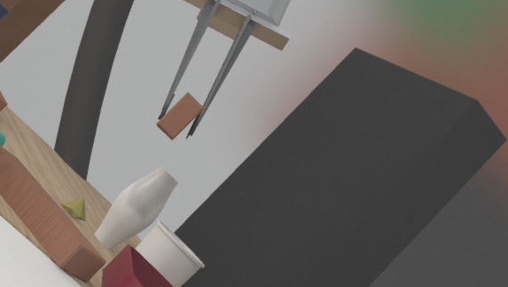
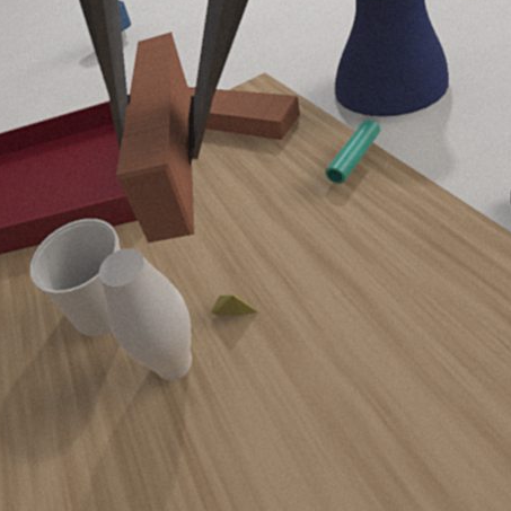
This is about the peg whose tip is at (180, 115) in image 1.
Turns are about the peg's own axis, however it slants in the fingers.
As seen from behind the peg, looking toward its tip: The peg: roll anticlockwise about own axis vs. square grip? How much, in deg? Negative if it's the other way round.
18

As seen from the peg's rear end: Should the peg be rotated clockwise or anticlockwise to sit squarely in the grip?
Clockwise
